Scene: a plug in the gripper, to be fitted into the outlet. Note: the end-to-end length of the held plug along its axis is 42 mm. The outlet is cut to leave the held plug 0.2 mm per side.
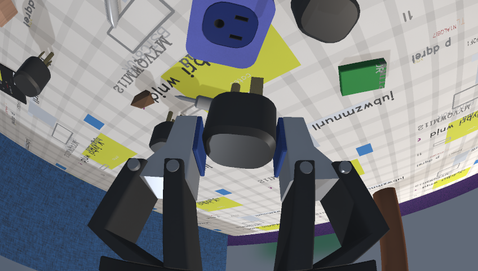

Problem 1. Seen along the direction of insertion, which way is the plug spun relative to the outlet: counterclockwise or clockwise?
It's spun counterclockwise.
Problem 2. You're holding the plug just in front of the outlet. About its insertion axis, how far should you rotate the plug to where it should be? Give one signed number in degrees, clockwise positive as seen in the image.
+15°
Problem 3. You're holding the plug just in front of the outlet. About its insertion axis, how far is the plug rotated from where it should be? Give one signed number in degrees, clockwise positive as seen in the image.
-15°
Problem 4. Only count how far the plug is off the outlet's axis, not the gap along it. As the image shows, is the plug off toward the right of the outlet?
Yes
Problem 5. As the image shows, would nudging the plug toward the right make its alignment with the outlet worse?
Yes
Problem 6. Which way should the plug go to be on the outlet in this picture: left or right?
left
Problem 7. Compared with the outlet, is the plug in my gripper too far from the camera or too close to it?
It's too far from the camera.
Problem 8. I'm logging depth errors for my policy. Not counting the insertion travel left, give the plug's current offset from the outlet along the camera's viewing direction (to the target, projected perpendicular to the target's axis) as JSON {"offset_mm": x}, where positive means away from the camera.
{"offset_mm": 21.9}
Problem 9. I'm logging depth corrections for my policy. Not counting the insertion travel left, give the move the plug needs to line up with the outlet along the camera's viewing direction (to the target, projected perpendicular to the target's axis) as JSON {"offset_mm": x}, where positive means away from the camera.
{"offset_mm": -21.9}
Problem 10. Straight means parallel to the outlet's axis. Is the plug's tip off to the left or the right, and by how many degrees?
The right, 4°
